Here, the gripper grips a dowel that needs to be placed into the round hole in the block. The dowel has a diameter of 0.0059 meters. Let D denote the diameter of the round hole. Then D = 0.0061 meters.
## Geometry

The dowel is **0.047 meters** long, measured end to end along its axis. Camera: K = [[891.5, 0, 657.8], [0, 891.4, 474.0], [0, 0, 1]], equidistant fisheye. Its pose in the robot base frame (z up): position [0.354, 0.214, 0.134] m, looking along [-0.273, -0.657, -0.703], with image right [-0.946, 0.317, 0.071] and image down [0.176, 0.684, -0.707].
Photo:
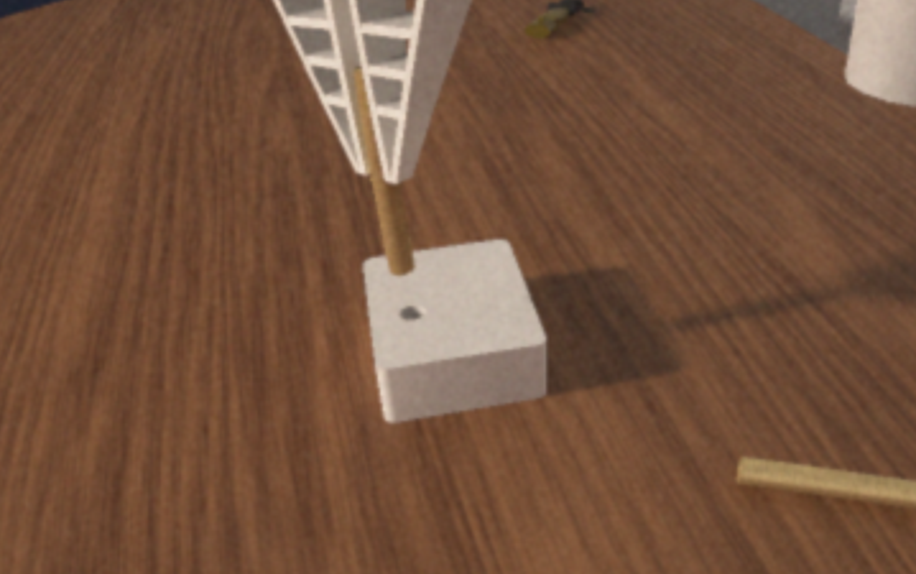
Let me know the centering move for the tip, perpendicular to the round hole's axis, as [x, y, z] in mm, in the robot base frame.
[-1.1, -3.8, 0.0]

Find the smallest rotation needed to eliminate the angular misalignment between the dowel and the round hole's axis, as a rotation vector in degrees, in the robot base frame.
[-6, -4, 0]

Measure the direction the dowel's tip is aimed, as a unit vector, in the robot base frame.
[-0.07, 0.10, -0.99]

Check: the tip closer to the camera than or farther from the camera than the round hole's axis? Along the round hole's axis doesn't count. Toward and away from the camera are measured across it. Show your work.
Tip at x=402, y=271, round hole at x=412, y=312
Gap along the axis ≈ 14.0 mm
Pushed straight in, it lands at x=409, y=322
Its miss has a component of 9.2 px closer to the camera
Scale that way ≈ 2.41 px/mm
Offset = 9.2 / 2.41 = 3.8 mm
So: closer

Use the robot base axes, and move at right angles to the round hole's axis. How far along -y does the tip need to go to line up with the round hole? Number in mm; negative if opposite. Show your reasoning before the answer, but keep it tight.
Move right ≈ 1.0 mm, along [-1.00, 0.04, 0.00]
Move farther from the camera ≈ 3.8 mm, along [-0.04, -1.00, 0.00]
y: 1.0 × 0.04 + 3.8 × -1.0 = -3.8 mm
So: +3.8

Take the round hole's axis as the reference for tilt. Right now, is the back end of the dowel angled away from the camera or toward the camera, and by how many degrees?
Away from the camera, 5 degrees

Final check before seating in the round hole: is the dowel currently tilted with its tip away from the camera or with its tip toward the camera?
It is tilted with its tip 5° toward the camera.

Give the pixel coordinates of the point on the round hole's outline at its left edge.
x=399, y=314

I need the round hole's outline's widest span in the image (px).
26 px

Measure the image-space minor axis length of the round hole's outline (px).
14 px

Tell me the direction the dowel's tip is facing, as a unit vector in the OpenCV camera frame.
[0.02, 0.76, 0.65]

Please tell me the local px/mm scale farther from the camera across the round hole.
2.4

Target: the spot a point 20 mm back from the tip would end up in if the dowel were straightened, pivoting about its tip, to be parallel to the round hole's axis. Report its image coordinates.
x=394, y=191
